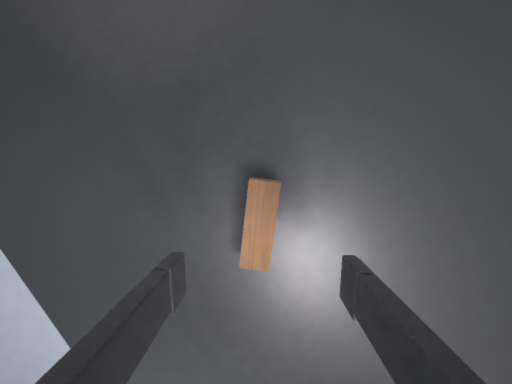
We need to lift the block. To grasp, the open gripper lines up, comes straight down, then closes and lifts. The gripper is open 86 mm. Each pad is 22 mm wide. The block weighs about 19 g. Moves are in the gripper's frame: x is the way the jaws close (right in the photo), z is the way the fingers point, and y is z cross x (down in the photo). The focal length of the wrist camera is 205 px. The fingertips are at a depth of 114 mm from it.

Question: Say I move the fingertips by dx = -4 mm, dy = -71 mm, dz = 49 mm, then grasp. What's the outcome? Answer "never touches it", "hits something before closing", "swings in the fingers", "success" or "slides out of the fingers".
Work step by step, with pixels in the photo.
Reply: Open fingertips: (200, 150) and (316, 150)
Their height above the table: 11 mm
Way in: clear.
Between the pads: nothing. They close 10 mm to the side of it.
Answer: never touches it
